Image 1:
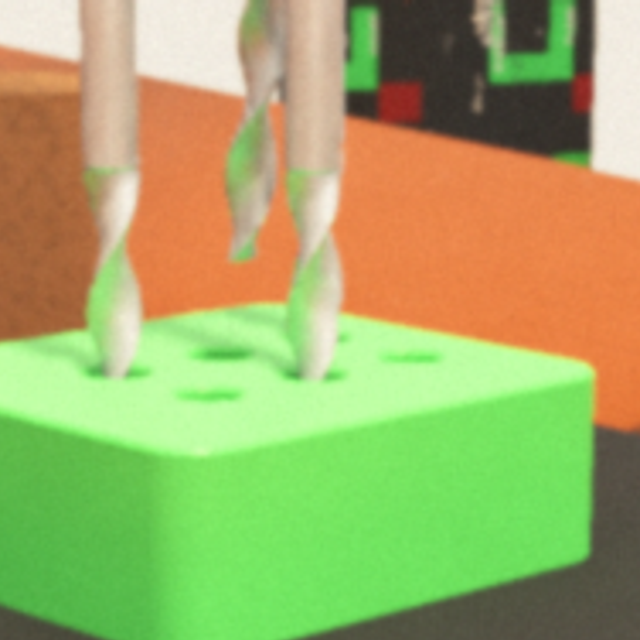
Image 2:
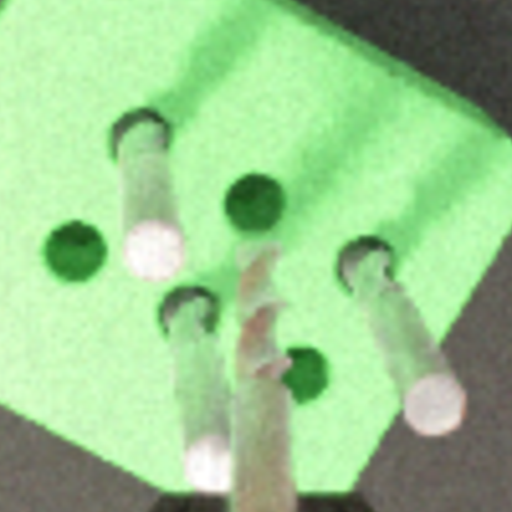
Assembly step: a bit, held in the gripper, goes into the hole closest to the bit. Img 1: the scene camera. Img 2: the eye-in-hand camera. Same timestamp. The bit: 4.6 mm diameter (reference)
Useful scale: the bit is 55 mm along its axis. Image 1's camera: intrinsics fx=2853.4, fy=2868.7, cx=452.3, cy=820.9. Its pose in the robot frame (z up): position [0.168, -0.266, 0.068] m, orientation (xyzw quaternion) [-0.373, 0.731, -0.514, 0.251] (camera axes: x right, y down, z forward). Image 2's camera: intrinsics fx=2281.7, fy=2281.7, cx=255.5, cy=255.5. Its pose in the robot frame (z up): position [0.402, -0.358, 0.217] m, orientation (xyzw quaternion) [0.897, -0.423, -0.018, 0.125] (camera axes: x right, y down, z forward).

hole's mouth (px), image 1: (219, 353)
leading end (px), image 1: (242, 255)
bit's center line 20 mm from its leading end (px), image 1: (265, 18)
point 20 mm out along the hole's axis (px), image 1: (216, 116)
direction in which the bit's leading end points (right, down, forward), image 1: [-0.13, 0.89, 0.44]
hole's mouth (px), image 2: (255, 204)
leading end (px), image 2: (262, 250)
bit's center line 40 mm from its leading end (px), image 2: (262, 462)
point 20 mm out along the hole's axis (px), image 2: (273, 258)
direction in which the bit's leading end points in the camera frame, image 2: [0.00, -0.37, 0.93]
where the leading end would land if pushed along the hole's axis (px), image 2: (255, 228)
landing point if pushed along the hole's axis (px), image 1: (243, 355)
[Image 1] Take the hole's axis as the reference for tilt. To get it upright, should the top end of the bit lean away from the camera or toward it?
away
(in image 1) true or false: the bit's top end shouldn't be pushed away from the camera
false
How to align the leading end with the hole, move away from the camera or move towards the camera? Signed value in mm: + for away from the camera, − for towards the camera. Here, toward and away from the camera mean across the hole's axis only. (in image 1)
0.7
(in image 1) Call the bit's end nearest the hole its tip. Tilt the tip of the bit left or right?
Right
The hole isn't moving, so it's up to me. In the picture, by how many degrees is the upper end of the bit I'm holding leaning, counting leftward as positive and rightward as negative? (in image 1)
-5.9°
